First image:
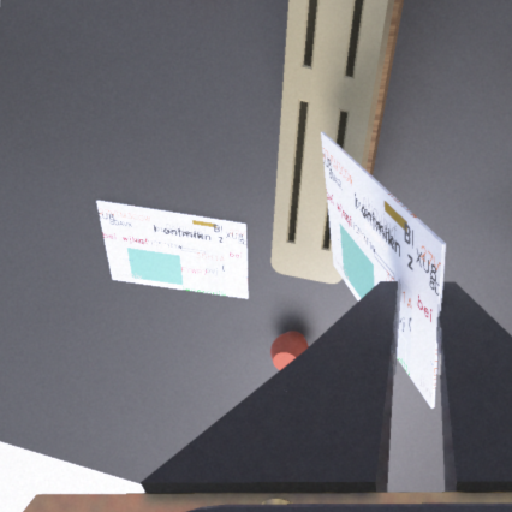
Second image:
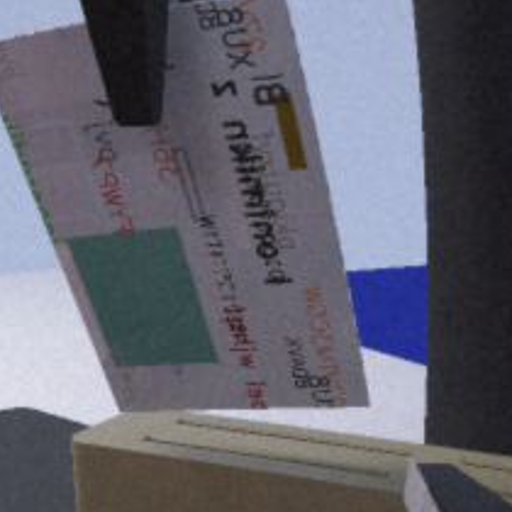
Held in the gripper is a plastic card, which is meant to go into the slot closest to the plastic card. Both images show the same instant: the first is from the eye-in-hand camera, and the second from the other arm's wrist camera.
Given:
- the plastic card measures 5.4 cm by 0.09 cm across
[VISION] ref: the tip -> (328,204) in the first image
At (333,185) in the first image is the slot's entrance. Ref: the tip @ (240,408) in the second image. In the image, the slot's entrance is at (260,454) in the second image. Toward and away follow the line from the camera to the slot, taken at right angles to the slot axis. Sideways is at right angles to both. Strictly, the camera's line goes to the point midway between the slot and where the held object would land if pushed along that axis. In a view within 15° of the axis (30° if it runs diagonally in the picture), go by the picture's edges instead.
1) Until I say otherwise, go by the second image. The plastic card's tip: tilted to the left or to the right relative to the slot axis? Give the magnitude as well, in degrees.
Right, 11.5°

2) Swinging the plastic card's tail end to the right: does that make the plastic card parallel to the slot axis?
Yes

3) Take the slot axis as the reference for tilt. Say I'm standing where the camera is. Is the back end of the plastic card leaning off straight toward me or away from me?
Toward

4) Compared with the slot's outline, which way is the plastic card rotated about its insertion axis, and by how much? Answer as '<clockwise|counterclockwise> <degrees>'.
counterclockwise 12.5

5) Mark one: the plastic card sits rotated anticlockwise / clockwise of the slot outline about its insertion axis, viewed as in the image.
anticlockwise
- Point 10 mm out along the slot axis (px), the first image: (329,194)
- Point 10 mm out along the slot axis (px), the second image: (259,407)
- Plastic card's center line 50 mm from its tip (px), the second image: (178,200)
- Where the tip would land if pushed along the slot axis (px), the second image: (241,451)
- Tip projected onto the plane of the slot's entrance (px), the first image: (332,196)

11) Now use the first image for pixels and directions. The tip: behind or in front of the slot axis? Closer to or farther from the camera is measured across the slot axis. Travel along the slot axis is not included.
Behind

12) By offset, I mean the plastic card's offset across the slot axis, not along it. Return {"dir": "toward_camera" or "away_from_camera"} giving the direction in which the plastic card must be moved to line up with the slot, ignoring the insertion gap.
{"dir": "toward_camera"}
